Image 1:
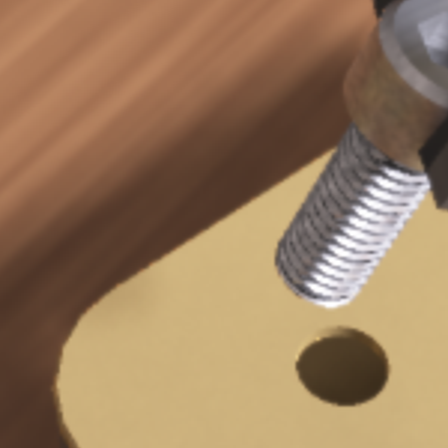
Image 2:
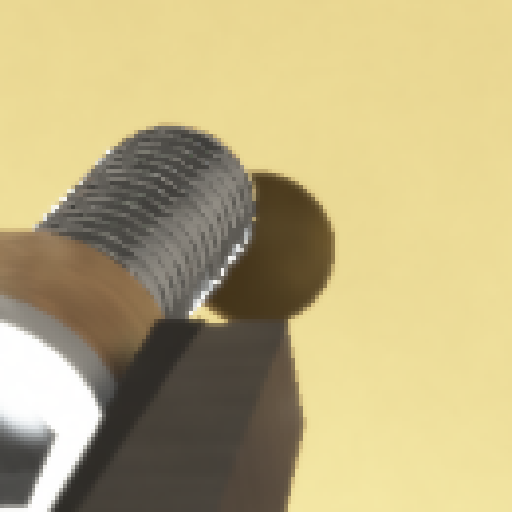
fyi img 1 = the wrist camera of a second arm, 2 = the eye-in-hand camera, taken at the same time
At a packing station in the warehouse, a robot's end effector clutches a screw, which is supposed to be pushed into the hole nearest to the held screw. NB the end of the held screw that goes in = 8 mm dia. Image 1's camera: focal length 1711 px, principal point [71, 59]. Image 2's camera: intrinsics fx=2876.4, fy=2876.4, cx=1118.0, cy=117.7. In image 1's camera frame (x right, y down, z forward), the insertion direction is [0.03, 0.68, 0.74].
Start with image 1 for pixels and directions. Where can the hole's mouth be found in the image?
[342, 365]
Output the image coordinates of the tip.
[316, 270]
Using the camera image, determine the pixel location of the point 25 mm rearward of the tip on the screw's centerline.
[441, 77]
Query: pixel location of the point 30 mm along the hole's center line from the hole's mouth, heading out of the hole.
[374, 157]
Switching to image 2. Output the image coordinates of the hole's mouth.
[256, 249]
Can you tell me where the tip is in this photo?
[179, 196]
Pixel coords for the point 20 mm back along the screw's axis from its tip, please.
[41, 357]
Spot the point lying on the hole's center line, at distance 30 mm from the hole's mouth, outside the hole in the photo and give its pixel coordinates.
[66, 286]
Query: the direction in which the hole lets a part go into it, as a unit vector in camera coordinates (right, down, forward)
[-0.02, -0.01, 1.00]
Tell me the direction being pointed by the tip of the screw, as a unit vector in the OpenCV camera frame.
[-0.02, -0.32, 0.95]
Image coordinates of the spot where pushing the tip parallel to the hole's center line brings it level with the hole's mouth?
[262, 186]
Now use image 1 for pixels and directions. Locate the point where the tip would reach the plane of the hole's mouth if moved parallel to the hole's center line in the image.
[304, 365]
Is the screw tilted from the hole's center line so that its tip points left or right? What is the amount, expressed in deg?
Left, 17 deg
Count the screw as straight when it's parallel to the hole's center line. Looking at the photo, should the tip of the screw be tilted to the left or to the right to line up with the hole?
To the right.
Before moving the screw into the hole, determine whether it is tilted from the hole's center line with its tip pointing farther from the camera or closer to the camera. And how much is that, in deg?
Closer, 5 deg
